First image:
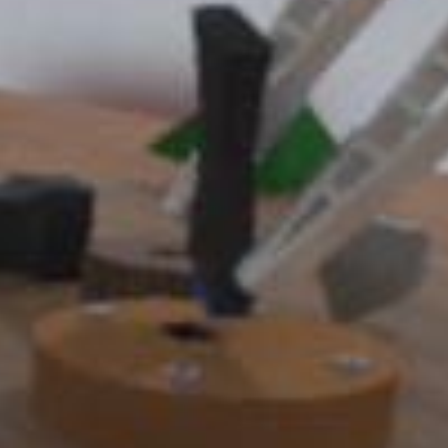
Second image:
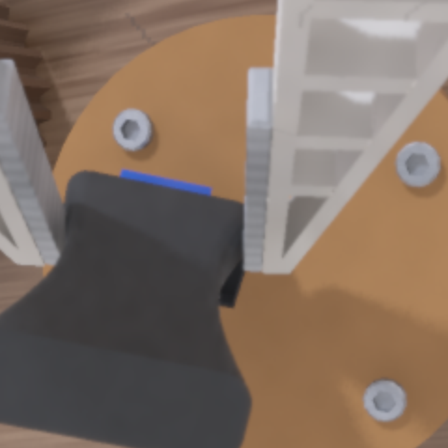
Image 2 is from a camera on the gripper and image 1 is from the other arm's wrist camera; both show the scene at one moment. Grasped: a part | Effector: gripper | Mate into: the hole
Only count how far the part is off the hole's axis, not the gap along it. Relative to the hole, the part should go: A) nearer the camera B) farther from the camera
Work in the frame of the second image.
A
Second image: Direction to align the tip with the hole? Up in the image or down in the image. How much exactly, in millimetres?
down, 10.8 mm
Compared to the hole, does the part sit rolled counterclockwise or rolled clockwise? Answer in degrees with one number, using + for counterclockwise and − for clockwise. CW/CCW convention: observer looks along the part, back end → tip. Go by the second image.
-8
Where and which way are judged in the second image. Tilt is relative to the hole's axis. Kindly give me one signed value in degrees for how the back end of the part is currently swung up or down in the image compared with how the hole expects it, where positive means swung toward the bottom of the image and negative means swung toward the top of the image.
+17°
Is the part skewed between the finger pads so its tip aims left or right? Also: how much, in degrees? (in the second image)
0°
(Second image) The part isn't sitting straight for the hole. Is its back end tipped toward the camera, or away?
Toward
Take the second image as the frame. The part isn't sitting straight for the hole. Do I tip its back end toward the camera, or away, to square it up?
Away
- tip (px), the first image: (220, 303)
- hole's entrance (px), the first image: (186, 331)
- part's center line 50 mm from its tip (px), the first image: (230, 59)
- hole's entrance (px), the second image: (202, 272)
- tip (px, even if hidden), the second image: (162, 203)
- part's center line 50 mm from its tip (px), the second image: (113, 365)
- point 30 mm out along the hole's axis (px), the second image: (116, 308)
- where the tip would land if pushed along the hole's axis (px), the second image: (172, 201)
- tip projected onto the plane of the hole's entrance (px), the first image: (218, 322)
